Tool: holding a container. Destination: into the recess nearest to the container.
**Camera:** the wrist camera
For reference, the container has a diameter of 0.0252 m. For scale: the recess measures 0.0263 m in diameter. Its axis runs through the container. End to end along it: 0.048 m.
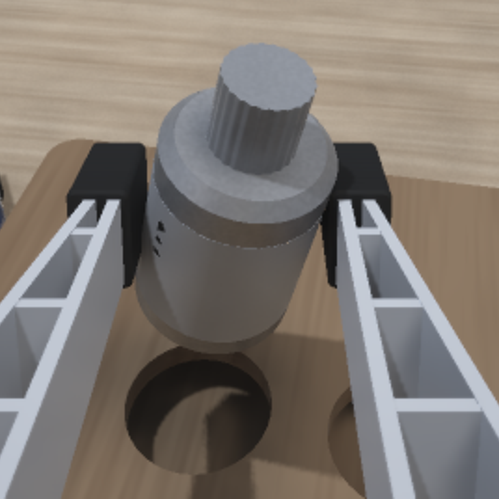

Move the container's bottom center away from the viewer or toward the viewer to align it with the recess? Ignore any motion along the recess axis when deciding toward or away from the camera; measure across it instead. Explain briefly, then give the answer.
Bottom at (211, 288), recess at (198, 403)
Gap along the axis ≈ 27.9 mm
Pushed straight in, it lands at (216, 394)
Its miss has a component of 7.0 px away from the viewer
Scale that way ≈ 4.94 px/mm
Offset = 7.0 / 4.94 = 1.4 mm
Answer: Toward
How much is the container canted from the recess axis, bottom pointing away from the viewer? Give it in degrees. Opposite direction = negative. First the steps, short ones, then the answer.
Bottom at (211, 288)
30 mm back along its center line: (244, 167)
If it were straight, that would be at (203, 144)
The difference has a component of 20.9 px toward the viewer
At about 4.56 px/mm, that's 20.9 / 4.56 = 4.6 mm
Its tail end leans asin(4.6 / 30) = 9° that way, so its bottom points away from the viewer
Answer: 9
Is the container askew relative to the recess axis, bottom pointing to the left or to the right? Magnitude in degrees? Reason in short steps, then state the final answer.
Bottom at (211, 288)
30 mm back along its center line: (244, 167)
If it were straight, that would be at (203, 144)
The difference has a component of 38.0 px to the right
At about 7.03 px/mm, that's 38.0 / 7.03 = 5.4 mm
Its tail end leans asin(5.4 / 30) = 10° that way, so its bottom points to the left
Answer: 10° left
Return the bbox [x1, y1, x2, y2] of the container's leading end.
[146, 235, 274, 348]
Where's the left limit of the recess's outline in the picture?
(124, 411)
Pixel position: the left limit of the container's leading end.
(145, 287)
